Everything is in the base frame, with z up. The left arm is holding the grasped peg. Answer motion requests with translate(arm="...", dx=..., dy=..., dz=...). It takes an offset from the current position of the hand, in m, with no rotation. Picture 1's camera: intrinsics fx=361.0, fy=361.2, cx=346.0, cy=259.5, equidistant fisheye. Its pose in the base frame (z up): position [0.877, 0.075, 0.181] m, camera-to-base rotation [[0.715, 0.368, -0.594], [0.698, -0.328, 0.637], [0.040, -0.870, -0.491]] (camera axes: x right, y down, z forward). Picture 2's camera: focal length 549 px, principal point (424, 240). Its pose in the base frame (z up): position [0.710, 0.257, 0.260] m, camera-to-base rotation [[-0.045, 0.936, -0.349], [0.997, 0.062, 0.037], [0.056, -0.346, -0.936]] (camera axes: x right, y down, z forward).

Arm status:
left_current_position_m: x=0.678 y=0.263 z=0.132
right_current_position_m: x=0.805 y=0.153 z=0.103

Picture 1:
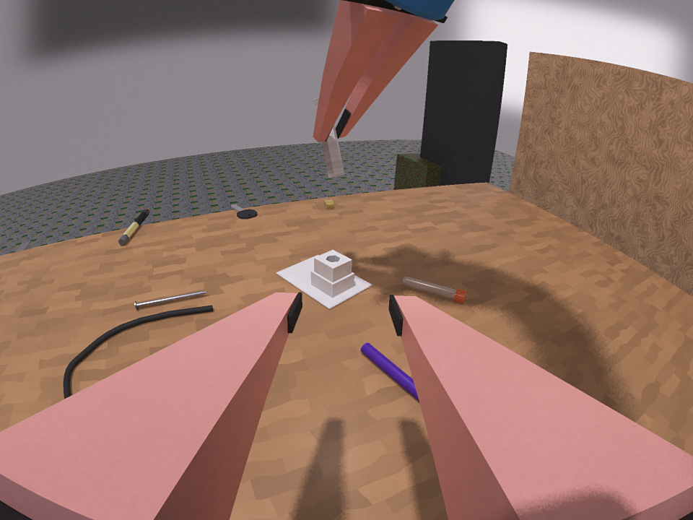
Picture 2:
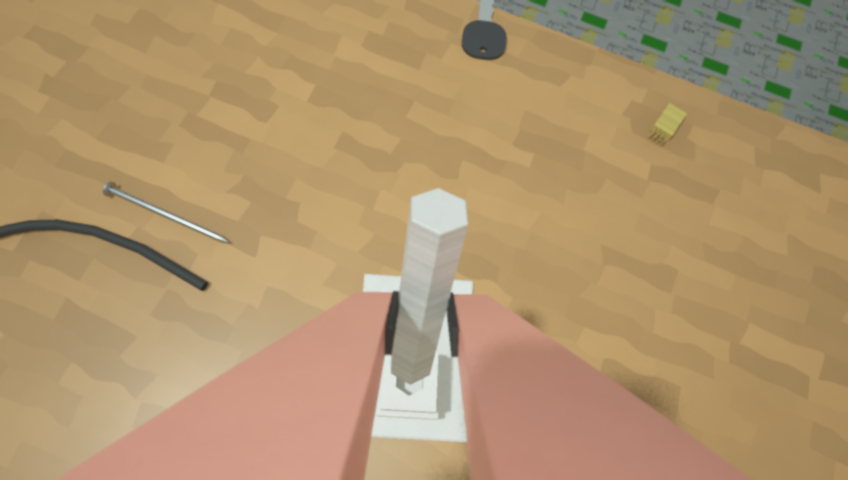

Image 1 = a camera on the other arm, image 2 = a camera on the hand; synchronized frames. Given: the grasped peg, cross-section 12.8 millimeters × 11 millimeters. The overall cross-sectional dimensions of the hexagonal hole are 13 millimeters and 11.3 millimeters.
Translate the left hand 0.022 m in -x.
translate(arm="left", dx=-0.022, dy=0.000, dz=0.000)

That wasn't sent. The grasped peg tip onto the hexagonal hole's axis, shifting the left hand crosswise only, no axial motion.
translate(arm="left", dx=-0.004, dy=0.002, dz=0.000)
